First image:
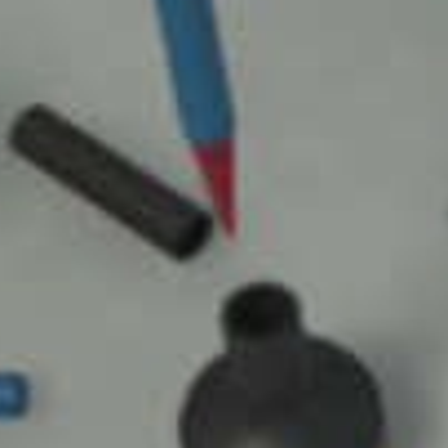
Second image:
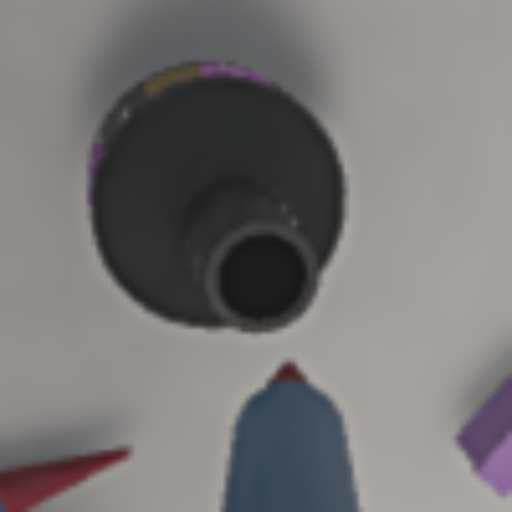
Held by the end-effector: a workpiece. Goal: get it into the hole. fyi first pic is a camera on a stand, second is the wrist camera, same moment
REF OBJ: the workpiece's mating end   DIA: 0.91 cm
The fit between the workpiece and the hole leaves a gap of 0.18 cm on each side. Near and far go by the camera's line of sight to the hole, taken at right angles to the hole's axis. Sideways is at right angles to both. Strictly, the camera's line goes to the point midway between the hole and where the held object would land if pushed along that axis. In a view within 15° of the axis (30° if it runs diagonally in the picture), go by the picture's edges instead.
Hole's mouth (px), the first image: (260, 312)
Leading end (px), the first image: (230, 234)
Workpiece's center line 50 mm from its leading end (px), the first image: (186, 15)
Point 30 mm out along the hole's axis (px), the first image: (242, 220)
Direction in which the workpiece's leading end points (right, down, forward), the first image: [0.07, 0.81, 0.58]
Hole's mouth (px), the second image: (262, 277)
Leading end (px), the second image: (288, 368)
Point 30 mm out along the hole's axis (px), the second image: (310, 363)
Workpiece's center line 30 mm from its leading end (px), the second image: (289, 454)
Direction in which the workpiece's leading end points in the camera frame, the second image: [-0.02, -0.01, 1.00]
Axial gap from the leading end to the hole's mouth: 26.4 mm
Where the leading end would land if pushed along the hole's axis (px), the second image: (249, 292)
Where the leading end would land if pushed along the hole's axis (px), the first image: (247, 314)
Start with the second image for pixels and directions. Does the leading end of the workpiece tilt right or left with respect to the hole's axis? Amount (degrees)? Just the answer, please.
Right, 6°
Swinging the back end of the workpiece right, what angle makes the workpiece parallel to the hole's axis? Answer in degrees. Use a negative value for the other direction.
6
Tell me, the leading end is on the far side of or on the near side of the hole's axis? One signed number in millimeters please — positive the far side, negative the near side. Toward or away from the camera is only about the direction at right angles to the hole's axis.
1.0
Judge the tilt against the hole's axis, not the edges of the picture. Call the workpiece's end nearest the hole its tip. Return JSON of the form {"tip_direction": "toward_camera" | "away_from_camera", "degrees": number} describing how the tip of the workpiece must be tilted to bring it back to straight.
{"tip_direction": "toward_camera", "degrees": 13}
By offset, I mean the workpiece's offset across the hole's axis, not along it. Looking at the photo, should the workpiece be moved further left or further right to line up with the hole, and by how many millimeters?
Further right, 2.5 mm
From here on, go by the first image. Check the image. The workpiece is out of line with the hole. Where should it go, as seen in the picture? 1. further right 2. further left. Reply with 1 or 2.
1
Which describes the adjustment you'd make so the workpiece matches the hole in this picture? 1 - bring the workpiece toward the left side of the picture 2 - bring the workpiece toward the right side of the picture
2
